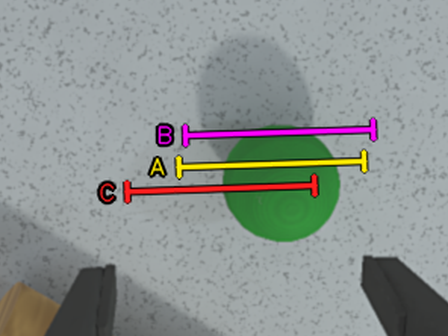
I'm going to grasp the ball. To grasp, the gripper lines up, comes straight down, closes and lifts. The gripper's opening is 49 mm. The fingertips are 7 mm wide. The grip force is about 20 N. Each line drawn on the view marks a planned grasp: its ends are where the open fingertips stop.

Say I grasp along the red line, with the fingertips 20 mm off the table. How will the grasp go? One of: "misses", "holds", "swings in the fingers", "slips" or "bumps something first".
bumps something first
